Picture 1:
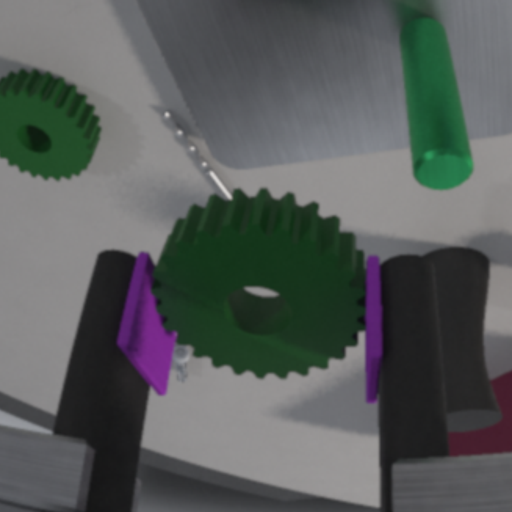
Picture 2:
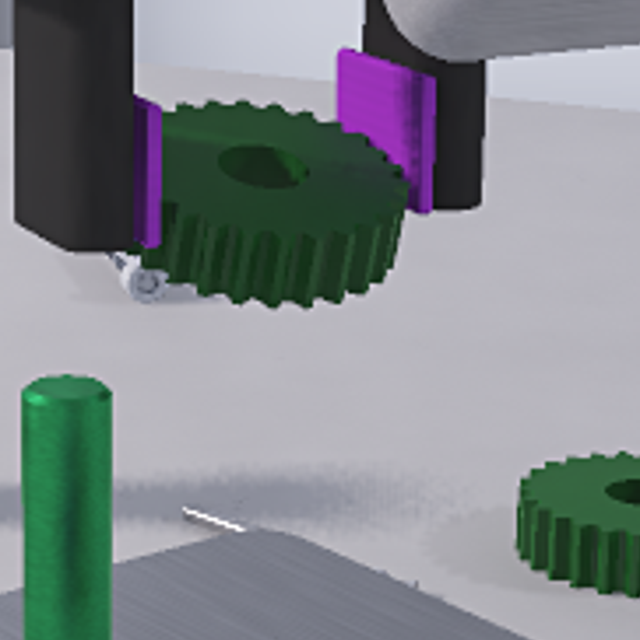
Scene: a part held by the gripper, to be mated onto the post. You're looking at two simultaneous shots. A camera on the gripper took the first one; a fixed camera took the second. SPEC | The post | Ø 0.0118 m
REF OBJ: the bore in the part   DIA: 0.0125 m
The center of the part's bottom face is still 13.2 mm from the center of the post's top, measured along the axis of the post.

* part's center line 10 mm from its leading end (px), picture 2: (262, 169)
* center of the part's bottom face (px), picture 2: (251, 234)
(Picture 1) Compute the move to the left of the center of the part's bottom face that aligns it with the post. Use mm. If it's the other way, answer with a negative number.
-34.1
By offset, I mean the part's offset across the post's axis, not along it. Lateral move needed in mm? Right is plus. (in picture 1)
34.1 mm
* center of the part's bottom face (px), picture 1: (264, 273)
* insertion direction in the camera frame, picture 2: [0.00, 0.95, 0.30]
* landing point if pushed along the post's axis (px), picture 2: (249, 326)
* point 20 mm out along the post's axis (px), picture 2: (66, 236)
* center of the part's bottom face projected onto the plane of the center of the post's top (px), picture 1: (270, 218)
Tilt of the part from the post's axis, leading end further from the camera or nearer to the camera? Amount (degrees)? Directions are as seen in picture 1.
further, 16 degrees
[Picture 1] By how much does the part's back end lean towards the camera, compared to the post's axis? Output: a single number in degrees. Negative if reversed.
+16
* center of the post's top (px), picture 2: (66, 386)
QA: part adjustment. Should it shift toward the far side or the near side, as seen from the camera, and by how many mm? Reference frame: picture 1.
Near side, 13.9 mm
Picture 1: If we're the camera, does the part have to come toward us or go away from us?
toward us
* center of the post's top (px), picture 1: (443, 173)
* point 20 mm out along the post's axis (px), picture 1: (455, 263)
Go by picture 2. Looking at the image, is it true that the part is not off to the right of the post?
No
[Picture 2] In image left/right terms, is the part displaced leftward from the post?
No
